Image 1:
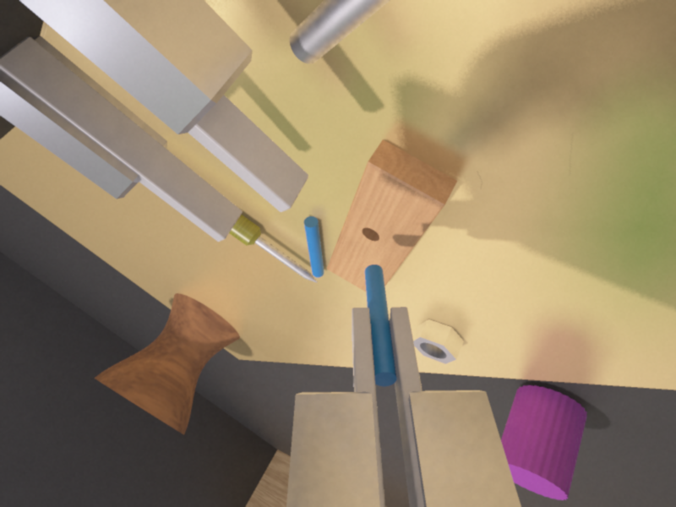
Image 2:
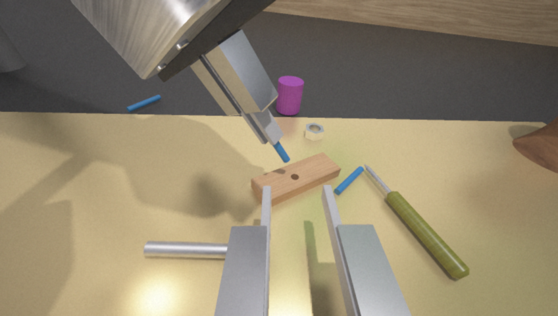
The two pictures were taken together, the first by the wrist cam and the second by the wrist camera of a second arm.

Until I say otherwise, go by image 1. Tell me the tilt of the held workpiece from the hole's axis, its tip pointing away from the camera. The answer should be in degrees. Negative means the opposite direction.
27
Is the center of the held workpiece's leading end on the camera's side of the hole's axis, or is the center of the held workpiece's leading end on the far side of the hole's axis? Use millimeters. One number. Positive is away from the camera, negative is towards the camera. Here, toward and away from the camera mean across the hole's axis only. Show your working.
Image 1: tip at (373, 271), hole at (370, 234)
Image 2: tip at (286, 160), hole at (294, 176)
Let g be the gap along the axis, d the offset away from image 1's camera, and s the offset to the right in image 1
s ≈ 5.9 mm
In image 1 it looks 8.0 mm out along the axis: 0.85 g + 0.53 d - 0.01 s = 8.0
In image 2 it looks -7.2 mm across the axis (right is positive): 0.74 d - 0.67 s = -7.2
Solving: g = 12.2 mm, d = -4.4 mm
Final answer: -4.4
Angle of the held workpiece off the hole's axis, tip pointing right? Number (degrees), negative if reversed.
-21
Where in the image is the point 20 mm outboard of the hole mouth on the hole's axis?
(338, 288)
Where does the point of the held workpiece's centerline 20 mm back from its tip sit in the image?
(379, 327)
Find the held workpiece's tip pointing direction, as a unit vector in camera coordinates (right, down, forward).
[0.00, -0.62, 0.79]
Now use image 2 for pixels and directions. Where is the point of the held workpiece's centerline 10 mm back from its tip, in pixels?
(279, 149)
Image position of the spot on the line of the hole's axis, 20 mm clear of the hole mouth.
(299, 154)
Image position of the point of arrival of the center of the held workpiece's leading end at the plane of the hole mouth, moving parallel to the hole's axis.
(285, 173)
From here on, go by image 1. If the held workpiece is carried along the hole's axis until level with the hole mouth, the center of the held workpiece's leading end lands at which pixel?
(392, 237)
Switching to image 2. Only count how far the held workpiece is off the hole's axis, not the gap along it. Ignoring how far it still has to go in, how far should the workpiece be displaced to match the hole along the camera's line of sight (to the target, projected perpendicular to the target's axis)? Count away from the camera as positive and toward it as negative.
-1.7 mm
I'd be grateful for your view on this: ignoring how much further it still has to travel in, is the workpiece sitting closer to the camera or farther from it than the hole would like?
farther
